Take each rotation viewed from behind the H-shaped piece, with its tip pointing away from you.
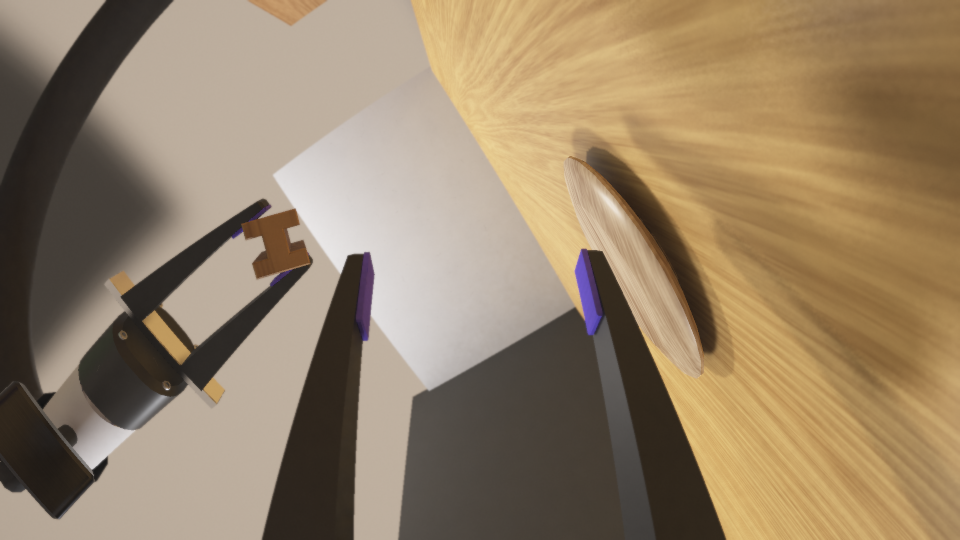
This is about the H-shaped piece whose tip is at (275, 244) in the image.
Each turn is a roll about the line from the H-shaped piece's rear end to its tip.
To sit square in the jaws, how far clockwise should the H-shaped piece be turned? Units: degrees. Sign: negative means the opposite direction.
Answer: 23.6

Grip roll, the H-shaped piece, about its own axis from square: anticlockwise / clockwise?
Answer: anticlockwise

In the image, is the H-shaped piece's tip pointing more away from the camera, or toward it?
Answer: toward
